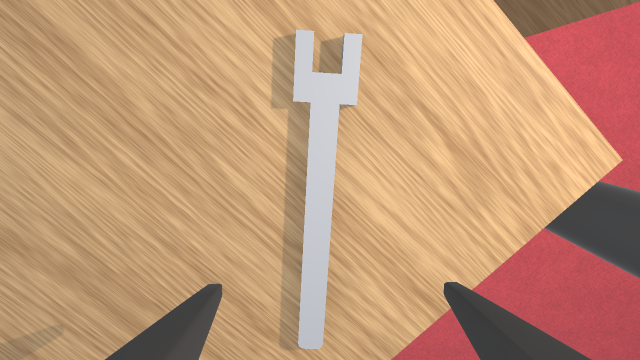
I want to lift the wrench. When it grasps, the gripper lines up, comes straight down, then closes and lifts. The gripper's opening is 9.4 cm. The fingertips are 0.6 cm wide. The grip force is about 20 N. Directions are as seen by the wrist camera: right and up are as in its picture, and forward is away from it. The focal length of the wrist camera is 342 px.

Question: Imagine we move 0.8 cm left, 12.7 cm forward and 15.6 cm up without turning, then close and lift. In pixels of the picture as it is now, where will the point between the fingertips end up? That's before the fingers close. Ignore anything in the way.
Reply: [317, 42]

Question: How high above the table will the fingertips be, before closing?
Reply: 0.7 cm

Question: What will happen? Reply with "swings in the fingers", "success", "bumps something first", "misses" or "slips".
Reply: swings in the fingers

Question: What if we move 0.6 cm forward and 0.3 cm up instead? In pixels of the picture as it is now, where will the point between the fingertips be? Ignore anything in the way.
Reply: [333, 278]

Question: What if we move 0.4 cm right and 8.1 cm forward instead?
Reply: [335, 249]

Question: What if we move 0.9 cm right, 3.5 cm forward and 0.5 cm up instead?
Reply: [349, 258]

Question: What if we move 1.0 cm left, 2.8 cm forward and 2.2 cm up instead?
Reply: [312, 227]

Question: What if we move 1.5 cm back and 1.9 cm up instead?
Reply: [335, 250]

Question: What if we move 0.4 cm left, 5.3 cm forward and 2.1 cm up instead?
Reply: [323, 222]

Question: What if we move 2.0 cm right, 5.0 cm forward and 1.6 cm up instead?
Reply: [366, 233]

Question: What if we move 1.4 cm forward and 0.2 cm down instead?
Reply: [332, 283]
